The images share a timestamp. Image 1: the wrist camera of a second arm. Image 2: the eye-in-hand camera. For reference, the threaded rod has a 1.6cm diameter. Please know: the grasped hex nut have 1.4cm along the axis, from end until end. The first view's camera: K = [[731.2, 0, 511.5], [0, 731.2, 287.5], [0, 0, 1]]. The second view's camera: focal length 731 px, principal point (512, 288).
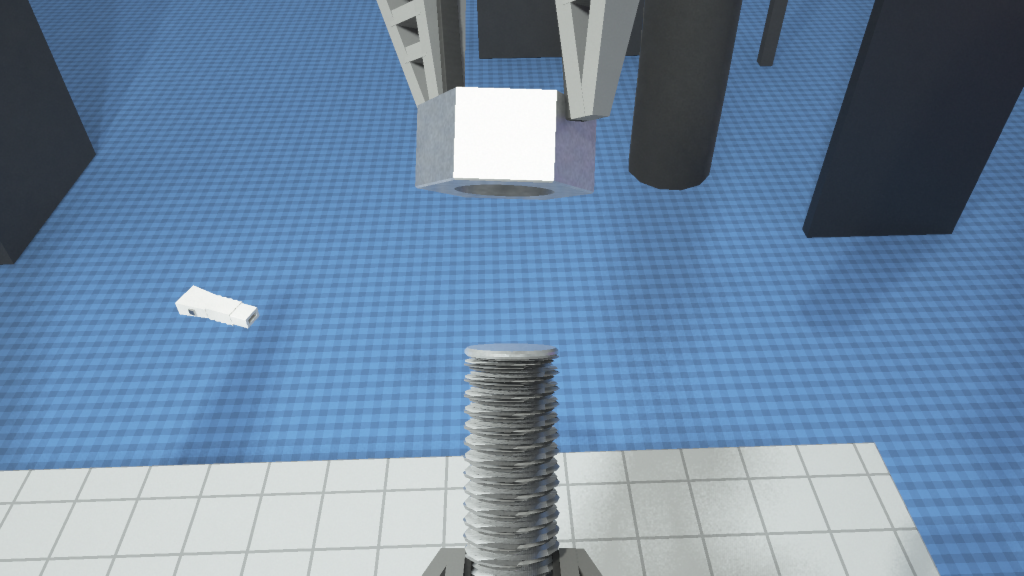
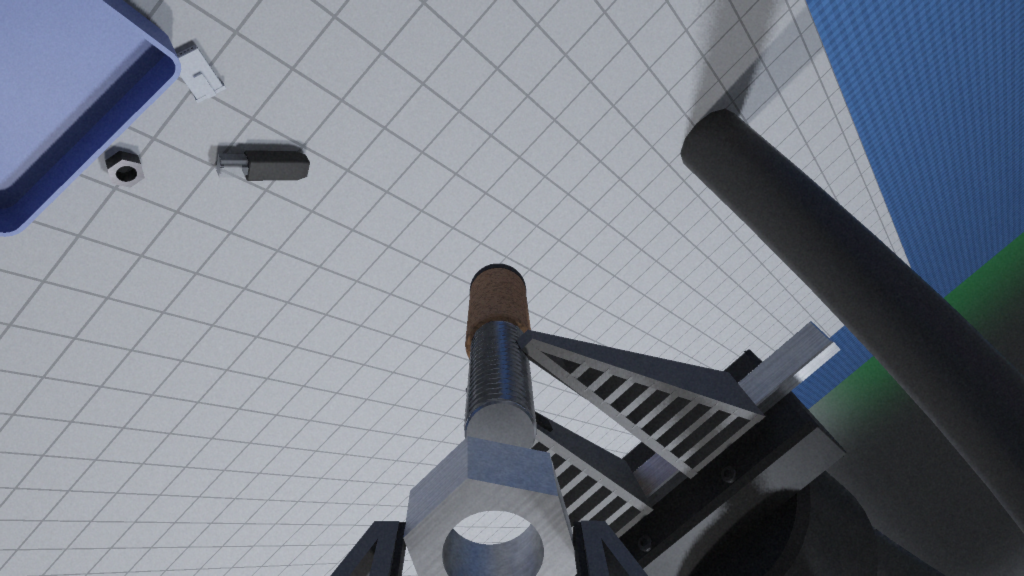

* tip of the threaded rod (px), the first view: (511, 347)
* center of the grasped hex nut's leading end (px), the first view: (504, 190)
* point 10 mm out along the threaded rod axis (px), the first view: (511, 285)
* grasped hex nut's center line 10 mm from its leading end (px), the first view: (506, 130)
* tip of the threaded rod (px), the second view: (500, 434)
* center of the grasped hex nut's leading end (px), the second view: (491, 505)
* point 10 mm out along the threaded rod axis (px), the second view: (500, 459)
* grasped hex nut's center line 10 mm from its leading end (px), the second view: (492, 540)
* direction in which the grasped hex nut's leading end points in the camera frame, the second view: [-0.05, -0.30, 0.95]
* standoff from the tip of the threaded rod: 25.7 mm
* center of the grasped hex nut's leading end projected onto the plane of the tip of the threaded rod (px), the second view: (491, 433)
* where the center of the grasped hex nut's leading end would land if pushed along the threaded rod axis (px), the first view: (504, 346)
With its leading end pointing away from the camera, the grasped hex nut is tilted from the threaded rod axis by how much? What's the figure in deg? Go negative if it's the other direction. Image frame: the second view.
+1
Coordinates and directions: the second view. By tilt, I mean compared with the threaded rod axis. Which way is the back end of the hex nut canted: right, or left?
It's canted right.
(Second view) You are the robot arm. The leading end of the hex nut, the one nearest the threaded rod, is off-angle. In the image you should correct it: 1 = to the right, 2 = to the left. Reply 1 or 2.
1
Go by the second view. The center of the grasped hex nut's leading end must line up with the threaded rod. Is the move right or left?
right
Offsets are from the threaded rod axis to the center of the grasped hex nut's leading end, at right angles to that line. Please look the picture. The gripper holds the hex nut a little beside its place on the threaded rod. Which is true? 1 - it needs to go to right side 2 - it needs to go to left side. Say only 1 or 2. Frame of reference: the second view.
1
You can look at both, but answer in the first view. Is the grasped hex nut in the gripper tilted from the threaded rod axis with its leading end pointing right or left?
left
